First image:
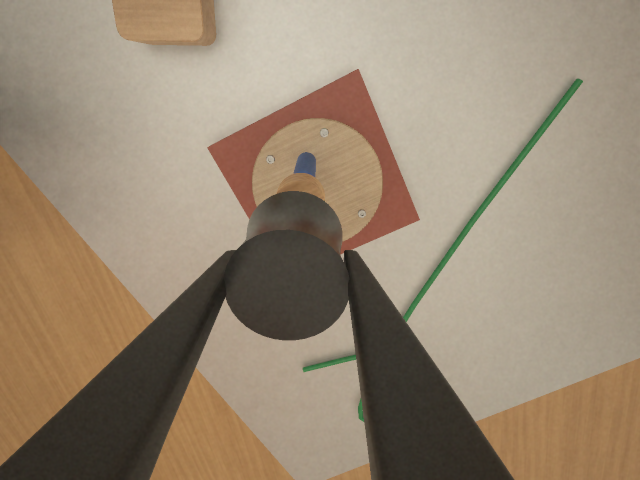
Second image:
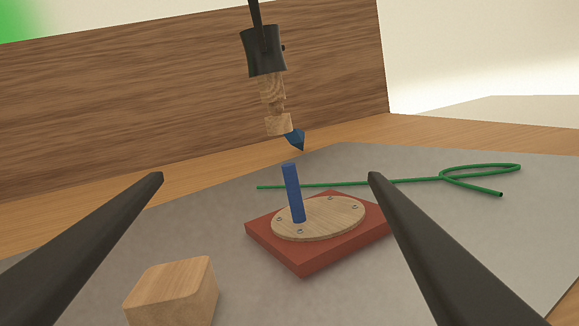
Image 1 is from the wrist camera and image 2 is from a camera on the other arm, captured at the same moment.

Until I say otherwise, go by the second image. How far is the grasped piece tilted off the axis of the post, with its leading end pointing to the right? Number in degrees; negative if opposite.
0
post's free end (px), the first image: [303, 182]
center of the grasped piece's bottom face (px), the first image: [301, 196]
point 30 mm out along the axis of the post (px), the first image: [300, 200]
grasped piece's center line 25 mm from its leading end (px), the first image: [298, 216]
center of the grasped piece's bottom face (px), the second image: [280, 132]
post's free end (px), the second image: [288, 164]
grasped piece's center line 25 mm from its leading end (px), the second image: [273, 100]
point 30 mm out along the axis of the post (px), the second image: [280, 127]
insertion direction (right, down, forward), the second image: [0.20, 0.95, 0.24]
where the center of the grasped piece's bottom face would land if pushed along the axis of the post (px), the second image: [287, 164]
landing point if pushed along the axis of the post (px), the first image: [303, 180]
